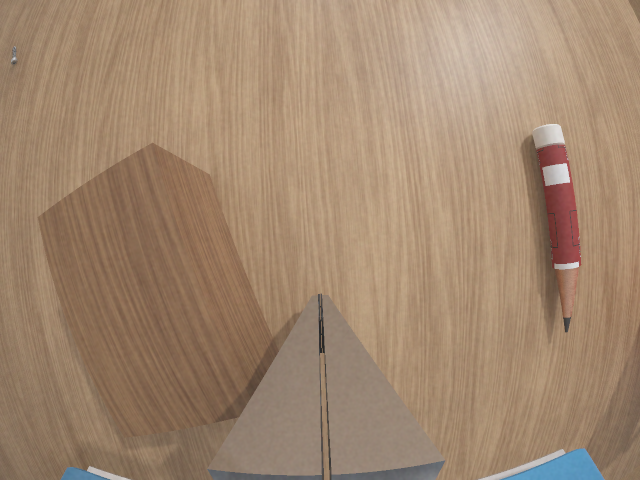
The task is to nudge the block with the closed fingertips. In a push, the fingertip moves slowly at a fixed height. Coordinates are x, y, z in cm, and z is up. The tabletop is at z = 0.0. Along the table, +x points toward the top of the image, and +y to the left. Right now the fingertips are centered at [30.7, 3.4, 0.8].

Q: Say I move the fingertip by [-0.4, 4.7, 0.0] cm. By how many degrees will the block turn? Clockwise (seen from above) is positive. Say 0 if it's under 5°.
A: 25

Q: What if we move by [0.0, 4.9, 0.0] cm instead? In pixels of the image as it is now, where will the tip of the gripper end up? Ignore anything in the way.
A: [215, 307]

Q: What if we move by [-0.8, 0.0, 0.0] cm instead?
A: [320, 327]

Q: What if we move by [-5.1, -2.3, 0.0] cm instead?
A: [366, 404]

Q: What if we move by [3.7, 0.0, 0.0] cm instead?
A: [320, 229]
